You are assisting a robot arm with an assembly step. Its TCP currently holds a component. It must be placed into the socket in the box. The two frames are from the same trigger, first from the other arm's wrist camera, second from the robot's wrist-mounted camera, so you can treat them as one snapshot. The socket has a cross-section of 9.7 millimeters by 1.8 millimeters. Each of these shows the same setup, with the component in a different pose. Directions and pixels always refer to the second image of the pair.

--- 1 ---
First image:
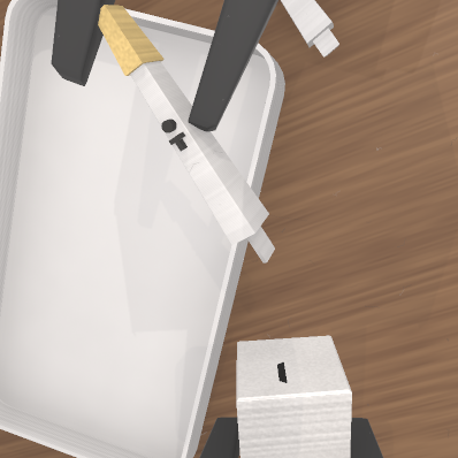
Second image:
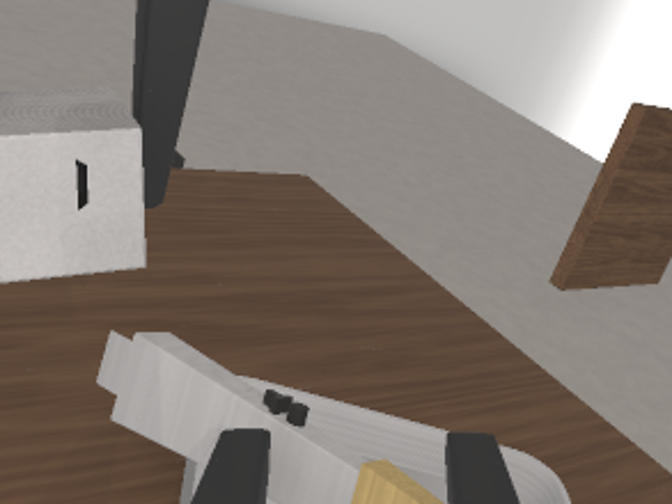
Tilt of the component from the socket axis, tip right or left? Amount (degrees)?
28° left
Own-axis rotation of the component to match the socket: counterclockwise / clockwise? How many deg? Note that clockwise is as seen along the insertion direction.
20° counterclockwise
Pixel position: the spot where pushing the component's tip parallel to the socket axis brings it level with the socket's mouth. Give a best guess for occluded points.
[93, 307]

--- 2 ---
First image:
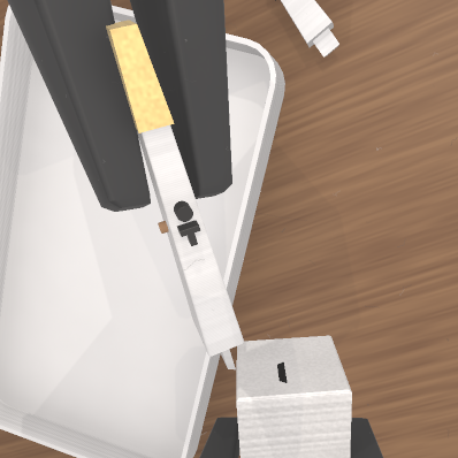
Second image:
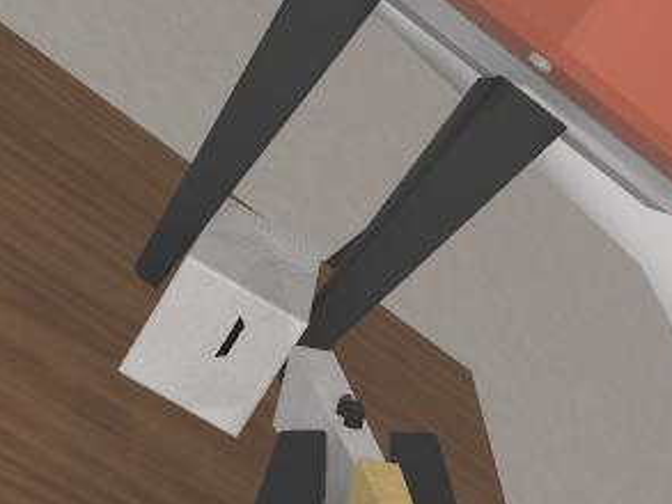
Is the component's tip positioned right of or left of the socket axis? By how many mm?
13.0 mm right
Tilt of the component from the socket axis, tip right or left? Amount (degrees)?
12° left
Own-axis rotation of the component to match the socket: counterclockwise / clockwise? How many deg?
17° clockwise
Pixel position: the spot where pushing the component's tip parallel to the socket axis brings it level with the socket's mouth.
[298, 358]

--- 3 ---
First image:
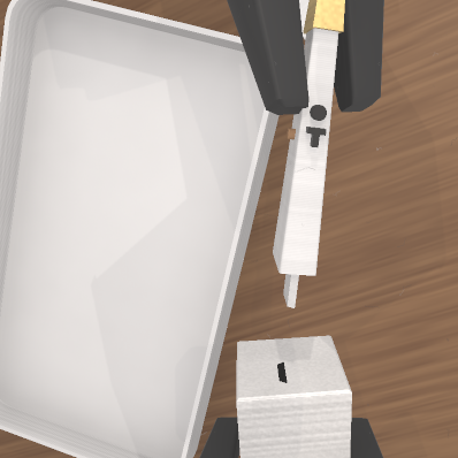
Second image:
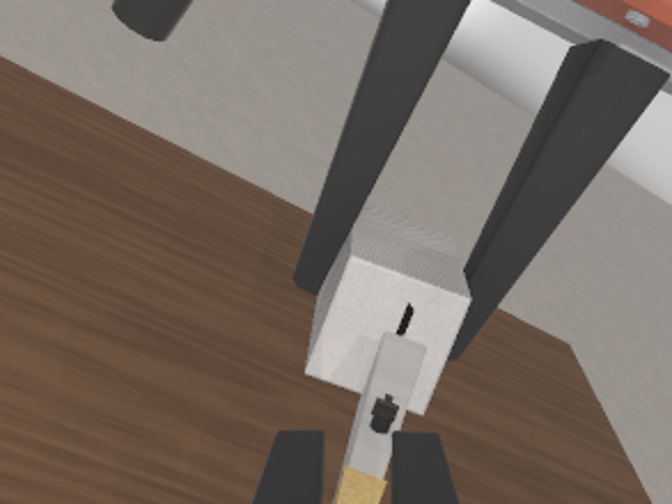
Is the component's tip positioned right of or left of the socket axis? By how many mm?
1.6 mm left
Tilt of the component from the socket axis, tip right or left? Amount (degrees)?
7° right
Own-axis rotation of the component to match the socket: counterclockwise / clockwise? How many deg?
2° clockwise
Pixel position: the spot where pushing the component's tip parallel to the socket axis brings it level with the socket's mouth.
[395, 319]
